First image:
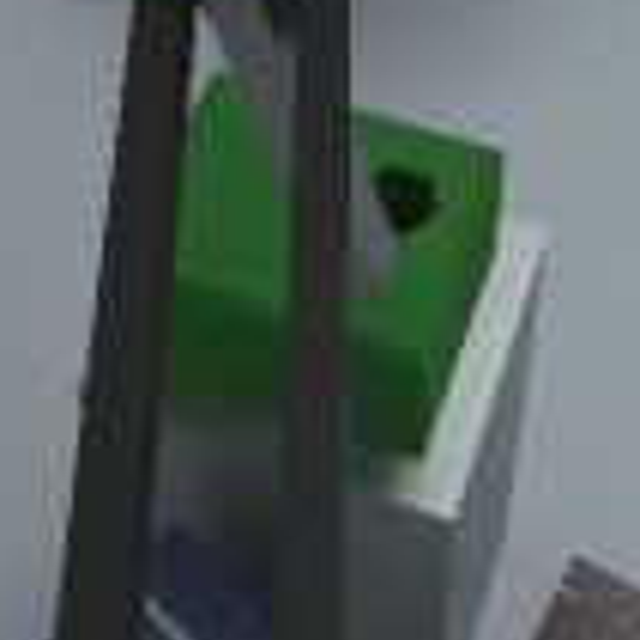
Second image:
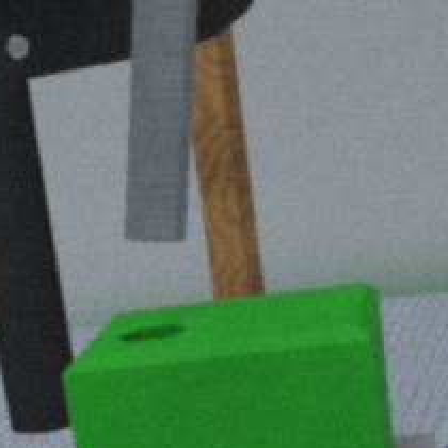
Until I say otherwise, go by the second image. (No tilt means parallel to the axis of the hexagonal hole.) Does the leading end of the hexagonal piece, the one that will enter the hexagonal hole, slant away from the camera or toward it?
toward
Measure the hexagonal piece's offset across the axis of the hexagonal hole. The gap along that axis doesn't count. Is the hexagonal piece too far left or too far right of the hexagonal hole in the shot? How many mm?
Right, 2 mm
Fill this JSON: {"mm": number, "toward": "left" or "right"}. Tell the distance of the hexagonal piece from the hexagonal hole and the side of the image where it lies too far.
{"mm": 2, "toward": "right"}
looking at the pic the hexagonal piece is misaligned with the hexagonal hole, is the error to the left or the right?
to the right
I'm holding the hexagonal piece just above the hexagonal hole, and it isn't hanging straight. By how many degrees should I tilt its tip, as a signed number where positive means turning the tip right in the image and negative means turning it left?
11°
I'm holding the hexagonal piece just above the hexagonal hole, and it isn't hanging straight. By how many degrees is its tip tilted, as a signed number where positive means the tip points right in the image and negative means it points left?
-11°
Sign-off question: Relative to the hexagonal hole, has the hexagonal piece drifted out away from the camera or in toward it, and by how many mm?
Out away from the camera, 16 mm
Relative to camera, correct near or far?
Near
